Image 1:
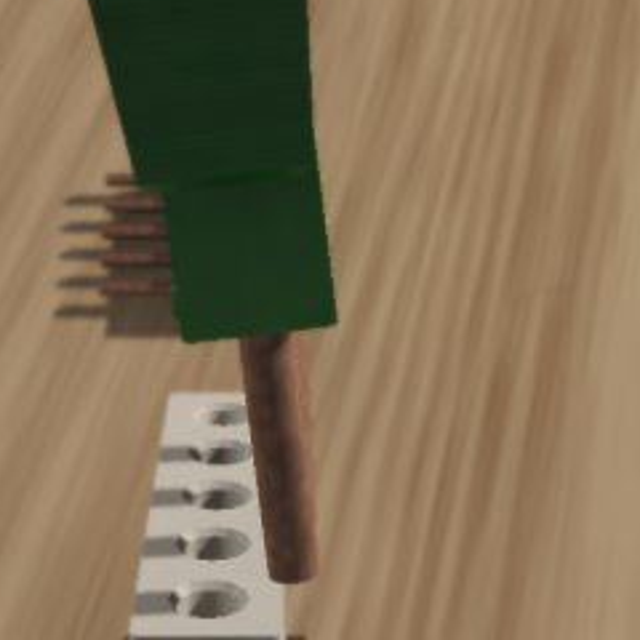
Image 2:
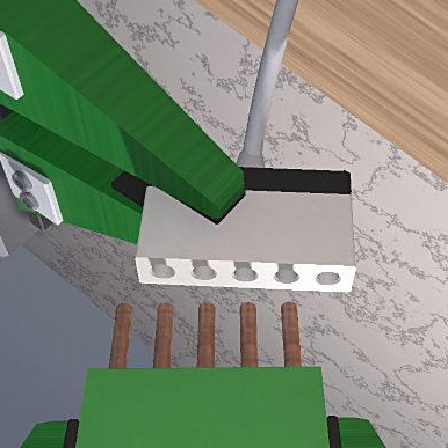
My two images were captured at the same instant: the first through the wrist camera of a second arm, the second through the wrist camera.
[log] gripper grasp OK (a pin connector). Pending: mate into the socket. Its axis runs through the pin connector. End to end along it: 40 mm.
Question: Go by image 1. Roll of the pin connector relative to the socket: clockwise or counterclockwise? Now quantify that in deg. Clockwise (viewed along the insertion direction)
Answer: 0.0 deg
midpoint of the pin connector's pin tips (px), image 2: [206, 307]
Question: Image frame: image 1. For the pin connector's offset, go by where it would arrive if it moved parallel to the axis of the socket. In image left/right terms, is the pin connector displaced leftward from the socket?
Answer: No
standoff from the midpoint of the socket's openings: 4 mm
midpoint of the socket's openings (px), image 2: [244, 275]
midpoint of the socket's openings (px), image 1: [217, 495]
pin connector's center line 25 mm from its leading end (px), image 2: [204, 427]
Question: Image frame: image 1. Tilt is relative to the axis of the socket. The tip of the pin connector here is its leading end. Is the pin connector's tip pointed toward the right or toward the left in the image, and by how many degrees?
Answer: Toward the right, 7.1°
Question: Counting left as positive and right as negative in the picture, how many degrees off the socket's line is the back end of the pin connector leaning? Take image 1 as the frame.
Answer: 7.1°
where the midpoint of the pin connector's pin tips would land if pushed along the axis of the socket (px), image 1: [293, 538]
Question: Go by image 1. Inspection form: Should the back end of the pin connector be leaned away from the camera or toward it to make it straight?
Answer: The back end should be leaned 3.6° toward the camera.
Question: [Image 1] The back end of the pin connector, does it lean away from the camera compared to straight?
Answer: Yes
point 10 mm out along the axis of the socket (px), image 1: [216, 365]
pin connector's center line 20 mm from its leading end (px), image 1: [257, 197]
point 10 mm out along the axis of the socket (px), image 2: [242, 321]
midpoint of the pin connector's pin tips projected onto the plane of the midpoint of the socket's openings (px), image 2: [208, 287]
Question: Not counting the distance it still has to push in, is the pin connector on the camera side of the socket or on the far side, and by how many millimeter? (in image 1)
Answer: On the camera side, 7 mm.
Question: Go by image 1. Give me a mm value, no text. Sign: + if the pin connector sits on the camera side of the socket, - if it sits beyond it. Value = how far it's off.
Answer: 7
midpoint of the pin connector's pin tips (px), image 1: [293, 479]
